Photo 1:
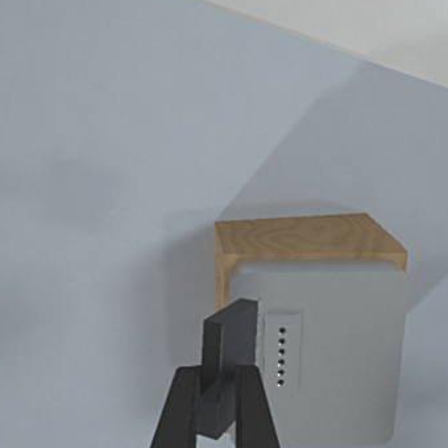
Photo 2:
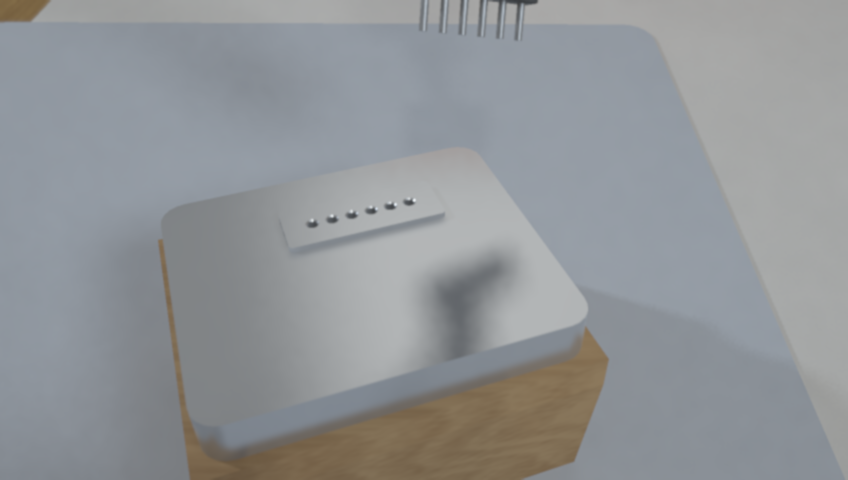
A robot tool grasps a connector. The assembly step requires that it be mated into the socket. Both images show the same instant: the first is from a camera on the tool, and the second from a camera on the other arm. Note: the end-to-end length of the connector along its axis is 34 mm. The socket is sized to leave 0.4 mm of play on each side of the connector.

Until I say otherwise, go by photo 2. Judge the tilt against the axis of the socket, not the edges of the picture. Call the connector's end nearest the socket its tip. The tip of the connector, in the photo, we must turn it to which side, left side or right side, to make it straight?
right
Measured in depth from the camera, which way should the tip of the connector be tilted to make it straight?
Away from the camera
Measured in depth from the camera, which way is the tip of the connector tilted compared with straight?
Toward the camera
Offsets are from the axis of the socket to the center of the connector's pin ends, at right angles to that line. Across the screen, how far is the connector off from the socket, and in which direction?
28.5 mm to the right
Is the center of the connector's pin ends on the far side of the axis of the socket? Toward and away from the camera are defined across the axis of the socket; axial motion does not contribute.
Yes
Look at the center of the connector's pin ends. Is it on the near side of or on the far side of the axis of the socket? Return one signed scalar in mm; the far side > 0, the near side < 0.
22.5
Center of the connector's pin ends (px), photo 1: [257, 339]
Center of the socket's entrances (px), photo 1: [281, 357]
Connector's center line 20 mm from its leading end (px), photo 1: [232, 361]
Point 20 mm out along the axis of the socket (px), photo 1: [286, 390]
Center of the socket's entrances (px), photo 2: [361, 212]
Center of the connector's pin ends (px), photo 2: [471, 35]
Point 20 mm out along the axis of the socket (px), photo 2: [355, 146]
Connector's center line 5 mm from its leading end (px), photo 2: [473, 14]
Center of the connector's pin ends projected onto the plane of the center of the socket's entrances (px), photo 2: [468, 159]
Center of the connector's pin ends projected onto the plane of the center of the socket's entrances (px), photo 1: [253, 285]
